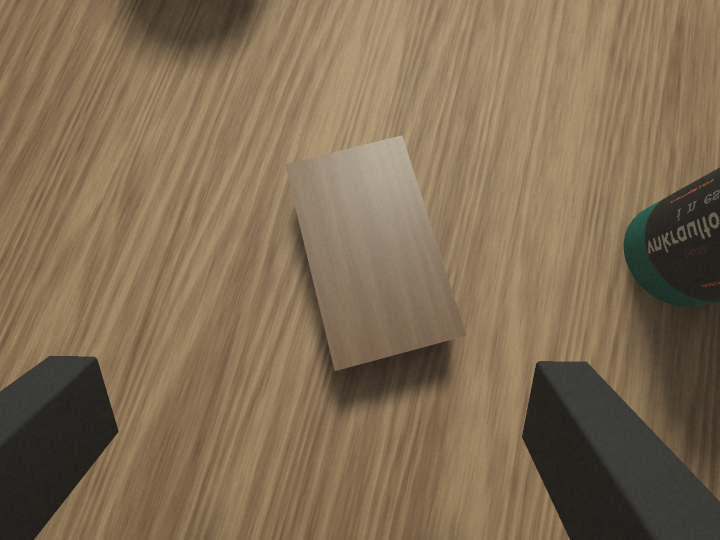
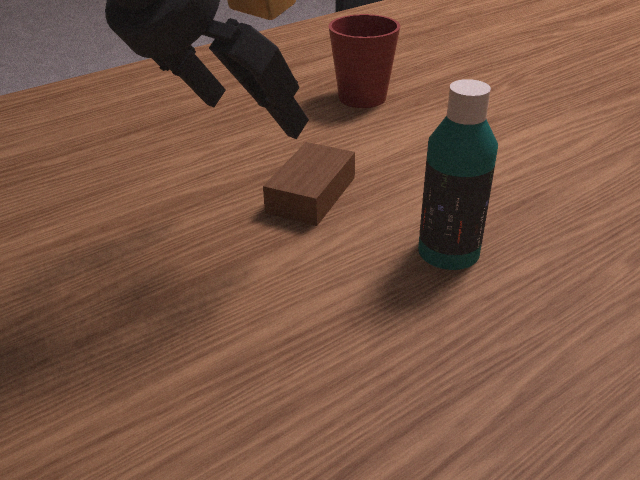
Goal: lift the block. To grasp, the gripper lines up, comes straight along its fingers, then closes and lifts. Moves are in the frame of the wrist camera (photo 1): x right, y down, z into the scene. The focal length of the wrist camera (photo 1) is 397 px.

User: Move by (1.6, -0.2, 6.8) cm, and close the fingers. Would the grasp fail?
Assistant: Yes.

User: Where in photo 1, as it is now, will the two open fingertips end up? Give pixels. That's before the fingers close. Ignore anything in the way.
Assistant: (269, 331) and (493, 333)

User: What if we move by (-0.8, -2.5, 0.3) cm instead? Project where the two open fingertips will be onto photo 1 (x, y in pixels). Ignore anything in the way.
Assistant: (80, 271) and (482, 273)

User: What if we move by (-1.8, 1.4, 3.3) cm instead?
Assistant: (117, 410) and (411, 414)

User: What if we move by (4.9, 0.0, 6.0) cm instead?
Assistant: (359, 341) and (597, 343)

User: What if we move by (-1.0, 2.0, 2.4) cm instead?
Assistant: (129, 442) and (449, 447)

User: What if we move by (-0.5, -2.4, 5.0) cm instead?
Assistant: (191, 273) and (447, 274)

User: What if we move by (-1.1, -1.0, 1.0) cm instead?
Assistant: (89, 335) and (459, 339)

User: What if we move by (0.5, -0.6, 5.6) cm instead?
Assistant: (226, 327) and (470, 329)
